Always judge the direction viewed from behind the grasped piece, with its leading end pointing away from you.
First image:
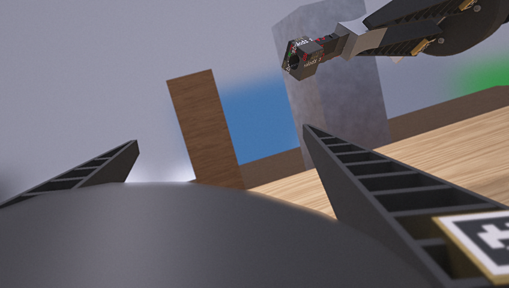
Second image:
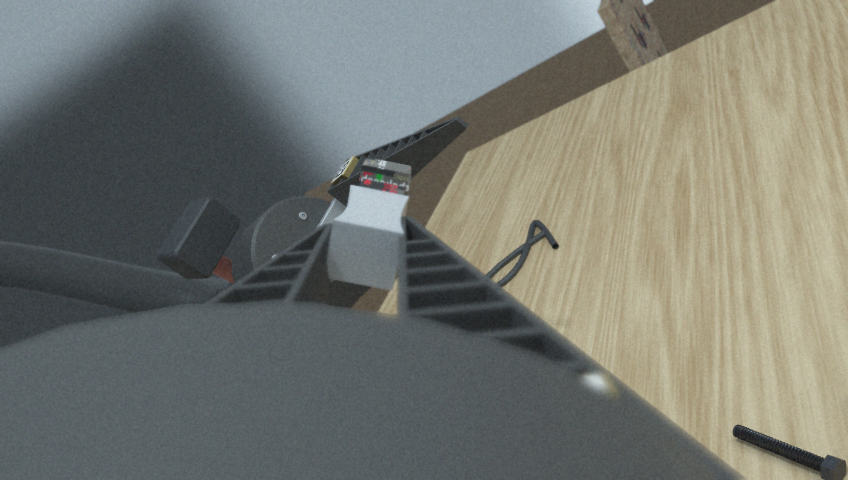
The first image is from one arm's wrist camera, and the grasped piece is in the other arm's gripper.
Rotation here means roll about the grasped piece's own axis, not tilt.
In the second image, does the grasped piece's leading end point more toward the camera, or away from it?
Away

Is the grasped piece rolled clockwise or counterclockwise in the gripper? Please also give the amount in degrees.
Clockwise, 16°
